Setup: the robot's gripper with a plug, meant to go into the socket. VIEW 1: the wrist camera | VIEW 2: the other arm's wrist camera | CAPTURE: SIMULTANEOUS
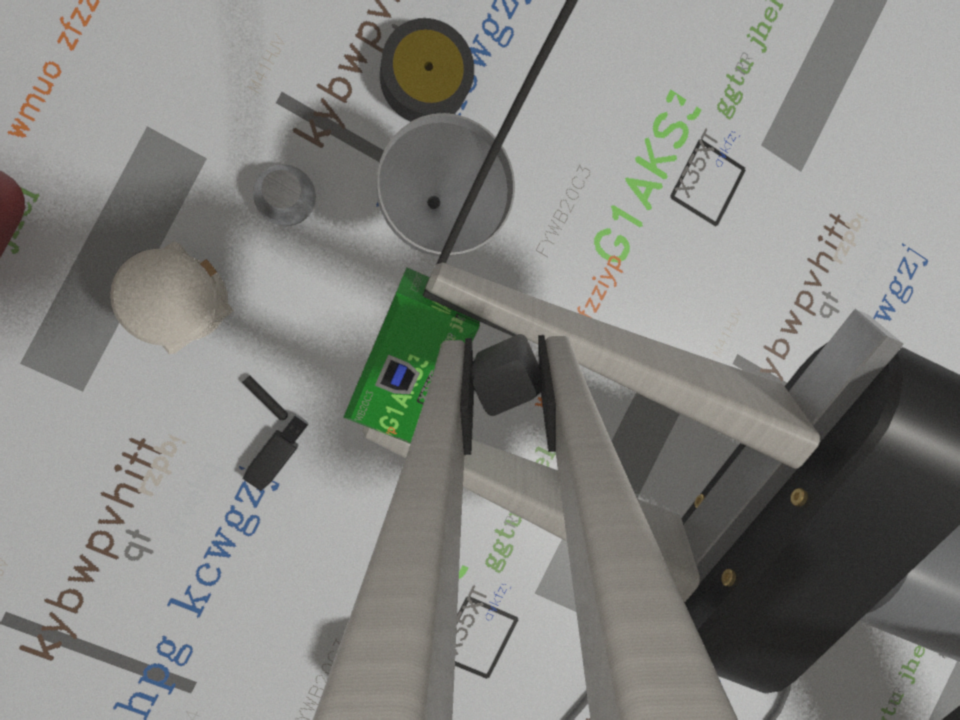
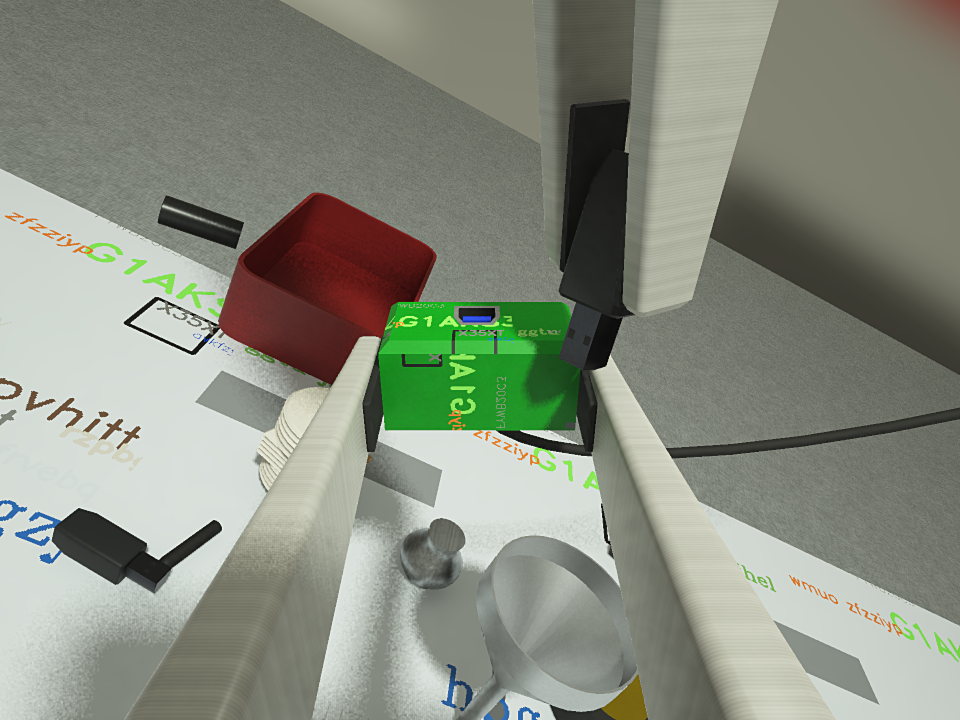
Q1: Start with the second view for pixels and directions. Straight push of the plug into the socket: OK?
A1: No. Tilt the plug's rear end 13 degrees left and 10 degrees towards the camera, pivoting on its tip. Roll it 40 degrees counterclockwise, as seen from its rear end. Move the plug 21.9 mm left and 22.2 mm away from the camera. Then guide it straight in.
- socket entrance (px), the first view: (398, 377)
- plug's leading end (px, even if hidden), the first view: (508, 353)
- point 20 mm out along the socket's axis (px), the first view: (386, 416)
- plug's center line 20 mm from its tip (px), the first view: (506, 369)
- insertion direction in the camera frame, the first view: [0.04, -0.46, 0.89]
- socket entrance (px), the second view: (476, 315)
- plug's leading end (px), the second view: (579, 361)
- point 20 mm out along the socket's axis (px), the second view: (476, 230)
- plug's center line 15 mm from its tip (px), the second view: (603, 289)
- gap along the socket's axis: 1.4 mm
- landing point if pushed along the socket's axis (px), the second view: (579, 368)
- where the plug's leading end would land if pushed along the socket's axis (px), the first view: (508, 351)
